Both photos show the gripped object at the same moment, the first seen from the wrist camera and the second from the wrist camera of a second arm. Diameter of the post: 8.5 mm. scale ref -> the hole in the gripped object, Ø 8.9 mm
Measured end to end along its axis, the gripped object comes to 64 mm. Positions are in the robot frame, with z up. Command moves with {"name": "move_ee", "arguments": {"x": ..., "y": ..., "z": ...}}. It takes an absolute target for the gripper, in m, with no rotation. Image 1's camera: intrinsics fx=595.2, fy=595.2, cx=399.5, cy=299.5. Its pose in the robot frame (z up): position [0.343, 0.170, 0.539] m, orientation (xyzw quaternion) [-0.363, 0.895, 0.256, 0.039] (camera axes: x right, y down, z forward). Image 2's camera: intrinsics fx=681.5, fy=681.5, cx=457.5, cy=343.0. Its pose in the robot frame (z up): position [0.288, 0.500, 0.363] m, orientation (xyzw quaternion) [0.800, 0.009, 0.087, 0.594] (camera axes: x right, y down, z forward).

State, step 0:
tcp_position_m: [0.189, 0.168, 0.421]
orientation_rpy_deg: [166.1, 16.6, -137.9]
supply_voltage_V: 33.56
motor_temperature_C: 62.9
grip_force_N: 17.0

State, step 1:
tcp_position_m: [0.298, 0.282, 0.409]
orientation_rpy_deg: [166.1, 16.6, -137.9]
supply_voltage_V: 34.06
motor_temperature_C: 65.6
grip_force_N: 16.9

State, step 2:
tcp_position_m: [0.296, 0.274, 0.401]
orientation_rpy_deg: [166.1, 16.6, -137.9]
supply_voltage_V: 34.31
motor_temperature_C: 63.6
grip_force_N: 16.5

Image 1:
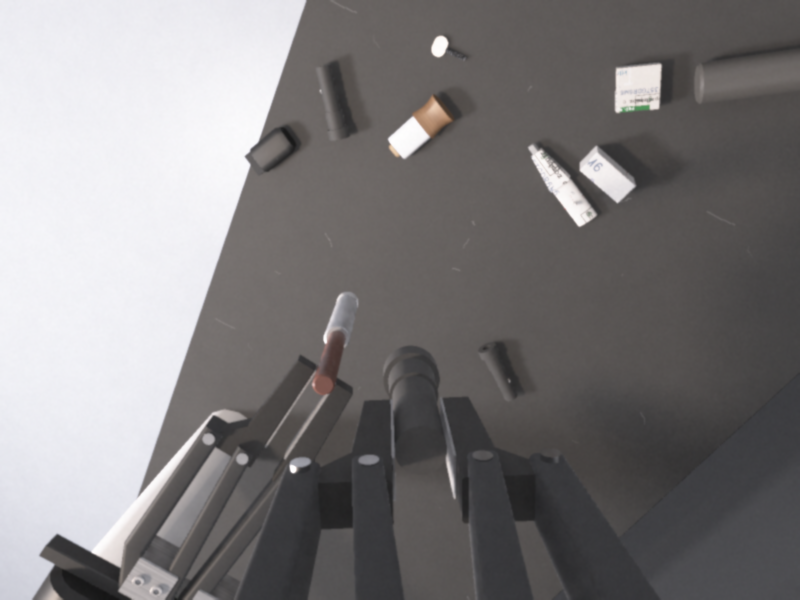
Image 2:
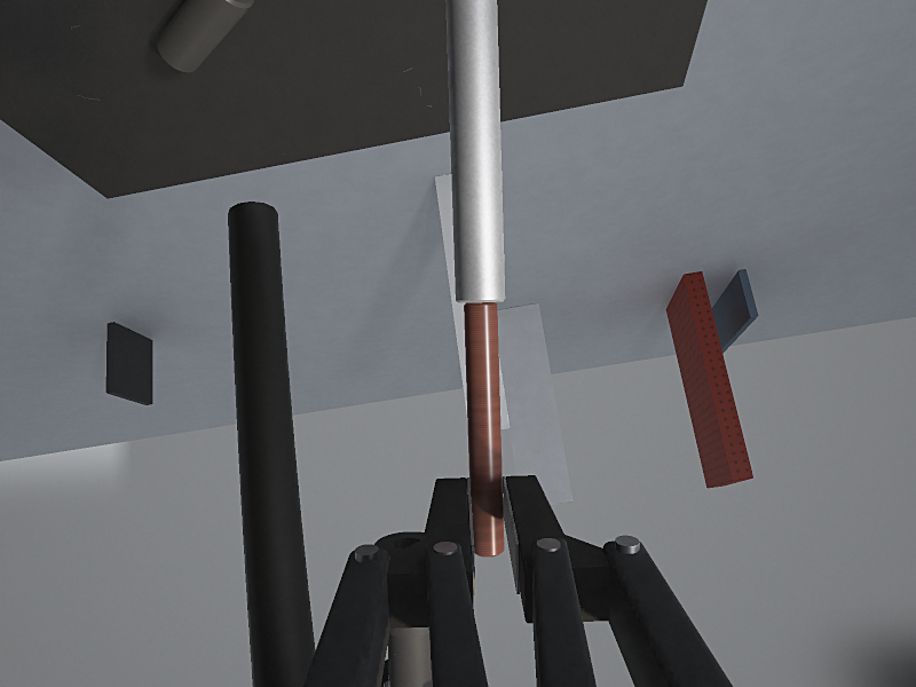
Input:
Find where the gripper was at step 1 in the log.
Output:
[0.298, 0.282, 0.409]

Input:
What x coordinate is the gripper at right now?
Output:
0.296
